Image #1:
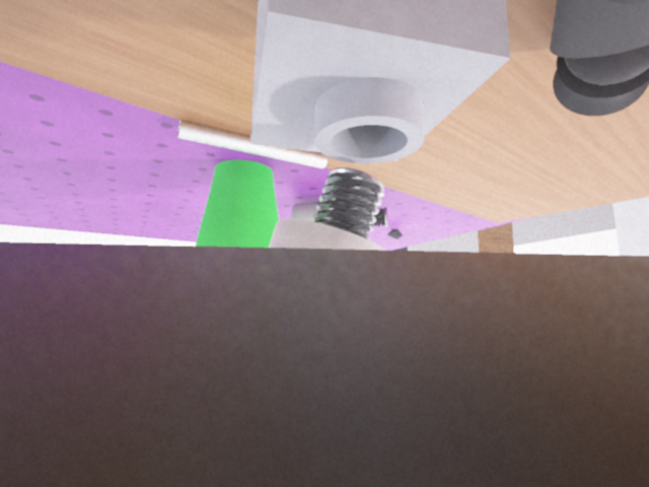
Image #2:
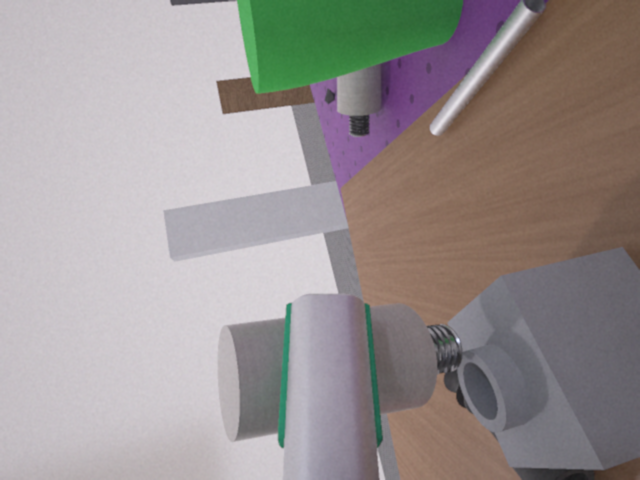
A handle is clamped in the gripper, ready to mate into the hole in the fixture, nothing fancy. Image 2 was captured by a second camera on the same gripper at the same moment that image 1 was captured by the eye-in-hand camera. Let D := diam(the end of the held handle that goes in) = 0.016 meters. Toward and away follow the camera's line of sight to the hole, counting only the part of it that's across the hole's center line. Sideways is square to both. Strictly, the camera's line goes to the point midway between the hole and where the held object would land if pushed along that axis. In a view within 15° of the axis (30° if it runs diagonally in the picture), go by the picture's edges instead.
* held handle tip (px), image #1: (356, 180)
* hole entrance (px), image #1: (368, 143)
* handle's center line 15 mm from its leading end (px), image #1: (339, 233)
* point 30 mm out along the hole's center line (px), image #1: (369, 274)
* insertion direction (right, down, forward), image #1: [0.01, -0.98, 0.18]
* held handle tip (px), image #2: (446, 347)
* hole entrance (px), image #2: (479, 390)
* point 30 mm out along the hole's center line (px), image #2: (390, 416)
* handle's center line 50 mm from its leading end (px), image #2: (309, 368)
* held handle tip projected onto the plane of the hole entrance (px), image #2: (456, 344)
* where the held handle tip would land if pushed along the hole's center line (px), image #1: (356, 168)
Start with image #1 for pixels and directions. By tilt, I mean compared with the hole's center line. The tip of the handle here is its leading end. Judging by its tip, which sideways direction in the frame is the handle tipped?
Right
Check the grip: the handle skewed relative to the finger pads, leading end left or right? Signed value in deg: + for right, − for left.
18
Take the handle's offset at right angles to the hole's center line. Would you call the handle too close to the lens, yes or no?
No
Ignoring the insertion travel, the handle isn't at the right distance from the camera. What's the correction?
Bring it closer to the camera.
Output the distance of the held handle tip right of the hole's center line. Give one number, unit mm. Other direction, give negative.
-3
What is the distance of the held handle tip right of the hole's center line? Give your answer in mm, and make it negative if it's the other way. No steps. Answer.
-3
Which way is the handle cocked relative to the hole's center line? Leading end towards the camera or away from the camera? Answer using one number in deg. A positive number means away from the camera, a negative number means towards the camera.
4
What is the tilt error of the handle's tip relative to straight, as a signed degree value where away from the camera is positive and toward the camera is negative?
+4°
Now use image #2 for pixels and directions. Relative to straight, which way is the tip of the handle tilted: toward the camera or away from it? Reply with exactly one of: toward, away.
away
